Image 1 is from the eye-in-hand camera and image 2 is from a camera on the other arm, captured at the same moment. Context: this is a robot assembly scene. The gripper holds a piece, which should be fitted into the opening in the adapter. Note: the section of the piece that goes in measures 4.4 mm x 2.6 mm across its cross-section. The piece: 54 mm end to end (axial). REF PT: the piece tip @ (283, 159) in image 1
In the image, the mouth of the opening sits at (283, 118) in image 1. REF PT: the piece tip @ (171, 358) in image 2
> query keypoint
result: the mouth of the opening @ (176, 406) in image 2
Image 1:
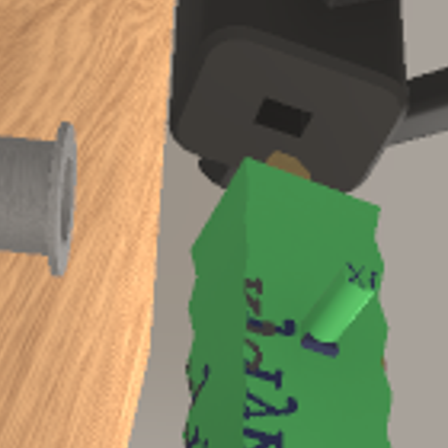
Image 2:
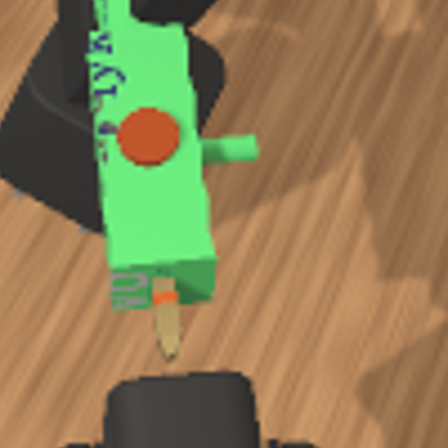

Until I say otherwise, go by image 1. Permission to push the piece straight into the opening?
Not yet. Turn the piece 4° counterclockwise, as seen from its tail end. Then push it straight in.

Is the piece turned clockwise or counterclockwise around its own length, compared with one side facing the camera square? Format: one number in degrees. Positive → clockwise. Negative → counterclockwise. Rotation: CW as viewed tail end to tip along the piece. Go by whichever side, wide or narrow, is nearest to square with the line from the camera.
26
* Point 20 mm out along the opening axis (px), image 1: (282, 270)
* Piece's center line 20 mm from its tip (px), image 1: (284, 320)
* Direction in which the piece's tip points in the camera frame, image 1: [-0.01, -0.85, 0.53]
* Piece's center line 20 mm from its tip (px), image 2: (152, 201)
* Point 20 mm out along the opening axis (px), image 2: (157, 245)
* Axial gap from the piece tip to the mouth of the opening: 5.7 mm
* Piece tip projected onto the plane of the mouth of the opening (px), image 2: (176, 406)
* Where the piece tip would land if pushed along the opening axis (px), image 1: (283, 118)

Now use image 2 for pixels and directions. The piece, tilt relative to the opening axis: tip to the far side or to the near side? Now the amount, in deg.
1° to the far side
